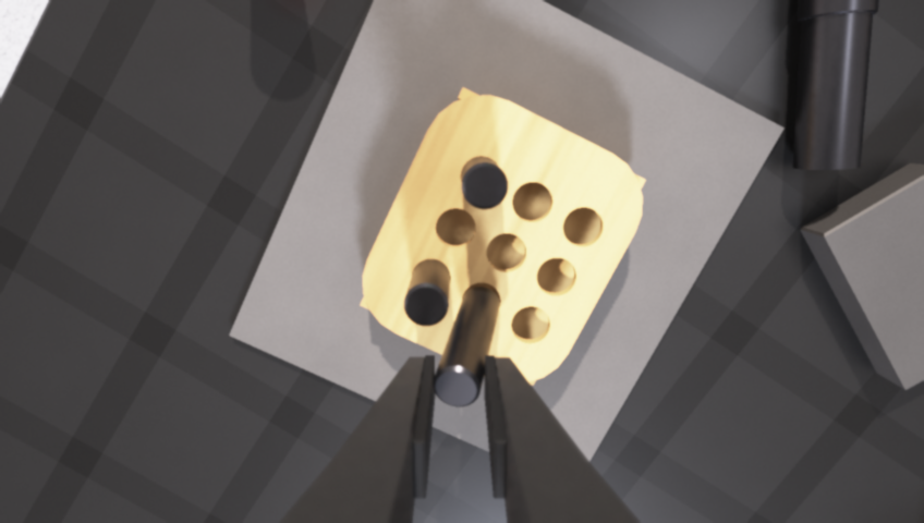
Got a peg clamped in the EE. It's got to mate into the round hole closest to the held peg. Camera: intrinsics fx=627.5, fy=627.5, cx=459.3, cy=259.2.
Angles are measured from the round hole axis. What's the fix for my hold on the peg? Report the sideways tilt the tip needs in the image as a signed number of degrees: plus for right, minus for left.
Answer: -11°

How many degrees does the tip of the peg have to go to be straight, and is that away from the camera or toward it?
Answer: 10°, away from the camera

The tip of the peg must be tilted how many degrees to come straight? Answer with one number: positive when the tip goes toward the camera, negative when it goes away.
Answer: -10°

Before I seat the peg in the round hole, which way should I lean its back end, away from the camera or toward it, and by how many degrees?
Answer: Toward the camera, by 10 degrees.
